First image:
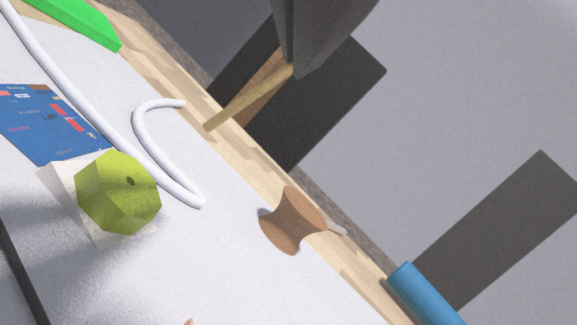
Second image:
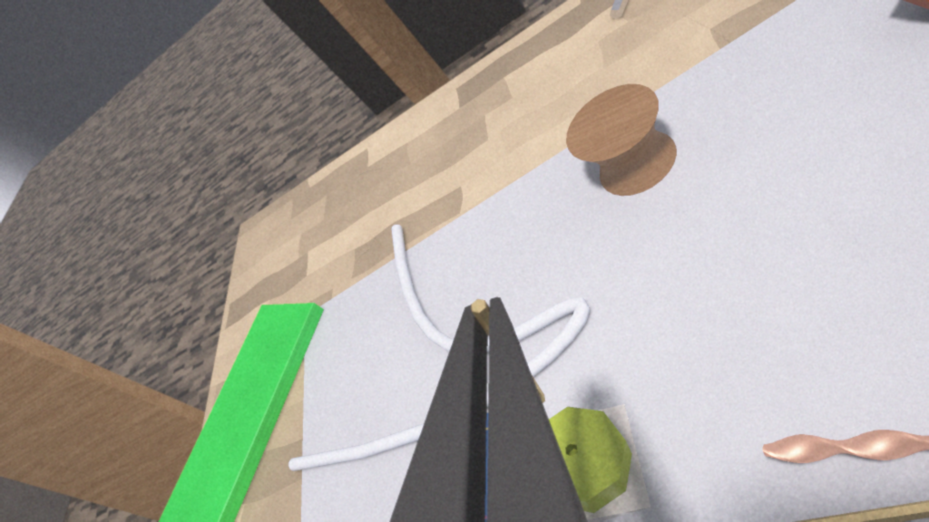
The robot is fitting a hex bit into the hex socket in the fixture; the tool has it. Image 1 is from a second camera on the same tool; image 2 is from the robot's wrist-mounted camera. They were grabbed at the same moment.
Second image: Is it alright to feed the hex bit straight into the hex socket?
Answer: Yes. It's lined up and straight, so slide it straight in.
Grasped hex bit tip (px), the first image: (205, 128)
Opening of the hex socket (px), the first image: (130, 180)
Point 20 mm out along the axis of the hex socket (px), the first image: (168, 154)
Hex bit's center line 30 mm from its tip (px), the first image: (269, 83)
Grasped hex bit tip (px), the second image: (539, 399)
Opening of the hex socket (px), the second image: (571, 449)
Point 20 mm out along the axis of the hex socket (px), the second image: (555, 425)
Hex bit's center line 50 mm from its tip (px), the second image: (479, 307)
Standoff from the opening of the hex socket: 38 mm
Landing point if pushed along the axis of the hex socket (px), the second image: (571, 449)
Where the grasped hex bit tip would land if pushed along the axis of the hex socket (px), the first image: (131, 181)
